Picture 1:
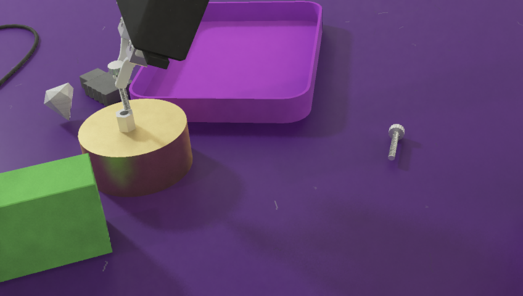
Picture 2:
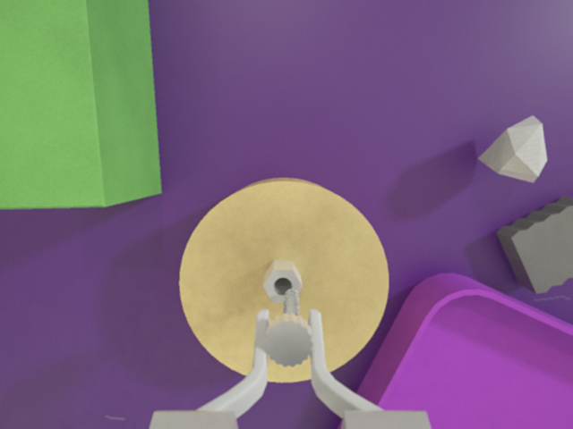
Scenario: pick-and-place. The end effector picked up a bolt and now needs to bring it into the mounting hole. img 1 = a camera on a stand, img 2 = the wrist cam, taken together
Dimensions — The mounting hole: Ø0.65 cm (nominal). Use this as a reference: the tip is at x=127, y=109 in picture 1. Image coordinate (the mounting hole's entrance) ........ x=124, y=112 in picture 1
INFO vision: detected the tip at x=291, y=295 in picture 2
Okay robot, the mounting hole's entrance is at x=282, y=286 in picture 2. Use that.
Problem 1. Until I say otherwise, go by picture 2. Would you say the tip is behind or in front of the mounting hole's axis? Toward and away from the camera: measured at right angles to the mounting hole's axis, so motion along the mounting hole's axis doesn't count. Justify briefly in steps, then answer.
Picture 2: tip at x=291, y=295, mounting hole at x=282, y=286
Picture 1: tip at x=127, y=109, mounting hole at x=124, y=112
Let g be the gap along the axis, d the offset away from picture 2's camera, and s the offset to the right in picture 2
s ≈ 2.9 mm
In picture 2 it looks 3.2 mm out along the axis: 0.33 g + 0.95 d - 0.03 s = 3.2
In picture 1 it looks 2.3 mm out along the axis: 0.87 g + 0.04 d + 0.49 s = 2.3
Solving: g = 0.9 mm, d = 3.2 mm
So: behind
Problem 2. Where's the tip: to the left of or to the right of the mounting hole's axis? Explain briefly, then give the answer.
Tip at x=291, y=295, mounting hole at x=282, y=286
Gap along the axis ≈ 0.8 mm
Pushed straight in, it lands at x=291, y=294
Its miss has a component of 8.4 px to the right
Scale that way ≈ 2.87 px/mm
Offset = 8.4 / 2.87 = 2.9 mm
So: right
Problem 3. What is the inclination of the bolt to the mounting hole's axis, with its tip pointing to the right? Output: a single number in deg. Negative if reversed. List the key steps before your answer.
Tip at x=291, y=295
30 mm back along its center line: x=289, y=330
If it were straight, that would be at x=295, y=335
The difference has a component of 5.9 px to the left
At about 3.76 px/mm, that's 5.9 / 3.76 = 1.6 mm
Its tail end leans asin(1.6 / 30) = 3° that way, so its tip points to the right
So: 3
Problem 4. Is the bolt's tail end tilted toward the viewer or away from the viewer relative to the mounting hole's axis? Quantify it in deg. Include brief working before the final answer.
If it were straight, the bolt would be seen about 20° from end-on
It's seen about 18° from end-on
Its tail end leans 20 - 18 = 2° toward the viewer, so its tip points away from the viewer
So: 2° toward
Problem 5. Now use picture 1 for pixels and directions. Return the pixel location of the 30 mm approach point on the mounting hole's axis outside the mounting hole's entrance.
x=116, y=76
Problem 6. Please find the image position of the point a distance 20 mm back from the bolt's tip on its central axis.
x=121, y=86
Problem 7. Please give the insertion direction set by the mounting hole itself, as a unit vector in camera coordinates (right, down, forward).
[0.07, 0.83, 0.56]
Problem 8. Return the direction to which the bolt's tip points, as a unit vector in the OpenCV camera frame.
[0.09, 0.79, 0.61]
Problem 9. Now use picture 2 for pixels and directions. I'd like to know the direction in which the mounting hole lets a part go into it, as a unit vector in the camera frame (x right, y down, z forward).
[-0.01, -0.15, 0.99]
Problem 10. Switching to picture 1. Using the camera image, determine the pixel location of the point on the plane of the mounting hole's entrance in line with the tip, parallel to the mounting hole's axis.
x=127, y=110
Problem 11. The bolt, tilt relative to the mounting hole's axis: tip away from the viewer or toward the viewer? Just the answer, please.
away
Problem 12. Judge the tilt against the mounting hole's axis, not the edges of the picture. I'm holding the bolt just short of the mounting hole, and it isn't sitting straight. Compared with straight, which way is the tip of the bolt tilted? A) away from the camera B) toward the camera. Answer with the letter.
A
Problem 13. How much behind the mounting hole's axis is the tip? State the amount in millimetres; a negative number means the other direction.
3.2
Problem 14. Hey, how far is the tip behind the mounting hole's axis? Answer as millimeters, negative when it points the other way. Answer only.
3.2
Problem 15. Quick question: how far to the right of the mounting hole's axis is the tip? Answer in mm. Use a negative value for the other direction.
2.9
